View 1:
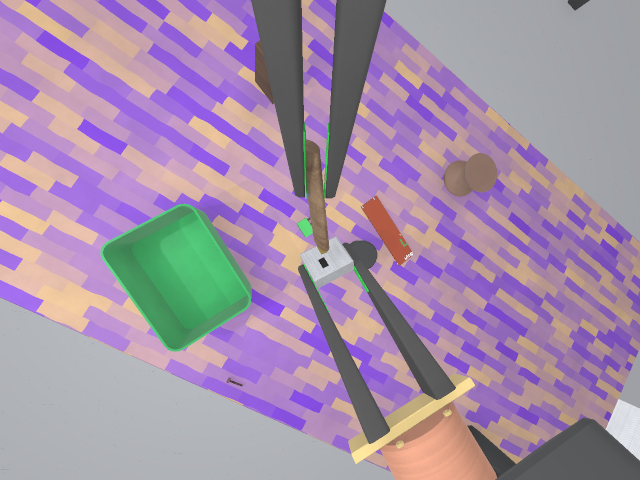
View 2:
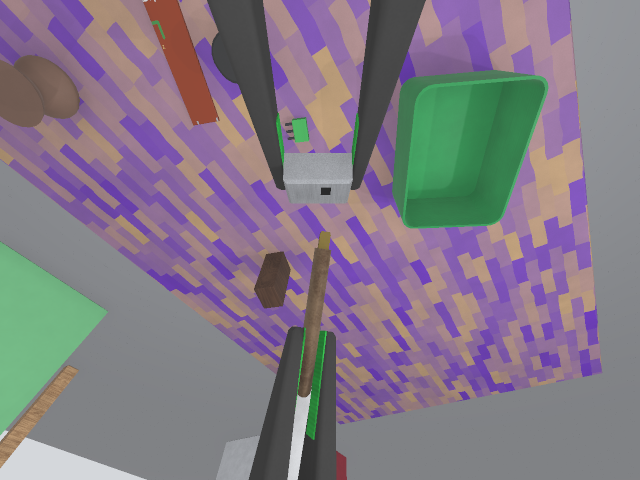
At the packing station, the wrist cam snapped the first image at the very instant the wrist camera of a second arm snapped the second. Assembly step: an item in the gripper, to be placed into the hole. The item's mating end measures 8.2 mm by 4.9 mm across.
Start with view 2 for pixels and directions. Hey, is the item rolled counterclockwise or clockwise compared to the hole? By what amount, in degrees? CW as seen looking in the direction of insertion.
3.8° clockwise
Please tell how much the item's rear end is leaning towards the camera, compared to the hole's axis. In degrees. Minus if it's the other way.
-13.5
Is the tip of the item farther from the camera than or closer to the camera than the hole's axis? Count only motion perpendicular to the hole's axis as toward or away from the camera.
Closer
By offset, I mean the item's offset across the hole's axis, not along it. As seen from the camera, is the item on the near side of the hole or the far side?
near
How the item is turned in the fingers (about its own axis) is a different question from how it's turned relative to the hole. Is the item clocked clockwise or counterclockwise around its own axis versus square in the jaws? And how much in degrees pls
21.8° counterclockwise
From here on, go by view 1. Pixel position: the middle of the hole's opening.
[323, 262]
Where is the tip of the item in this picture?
[322, 250]
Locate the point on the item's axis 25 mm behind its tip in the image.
[318, 221]
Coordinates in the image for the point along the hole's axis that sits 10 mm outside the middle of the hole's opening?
[321, 256]
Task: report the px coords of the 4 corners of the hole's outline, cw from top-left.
[317, 260], [323, 257], [329, 265], [323, 268]
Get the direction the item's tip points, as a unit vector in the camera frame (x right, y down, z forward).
[0.09, 0.75, 0.66]
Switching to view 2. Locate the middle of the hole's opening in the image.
[325, 191]
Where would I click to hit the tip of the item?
[325, 231]
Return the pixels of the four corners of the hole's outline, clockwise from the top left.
[320, 187], [331, 187], [330, 195], [320, 195]
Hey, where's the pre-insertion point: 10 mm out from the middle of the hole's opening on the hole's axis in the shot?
[325, 209]
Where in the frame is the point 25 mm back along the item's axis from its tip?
[317, 284]
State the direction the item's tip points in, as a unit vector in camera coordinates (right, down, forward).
[0.14, -0.99, 0.03]
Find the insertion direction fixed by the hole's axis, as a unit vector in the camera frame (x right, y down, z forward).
[0.00, -0.96, 0.27]
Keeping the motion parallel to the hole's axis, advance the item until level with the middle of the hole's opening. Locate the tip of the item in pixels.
[325, 188]
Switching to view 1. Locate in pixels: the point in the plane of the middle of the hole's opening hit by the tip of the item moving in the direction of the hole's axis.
[325, 265]
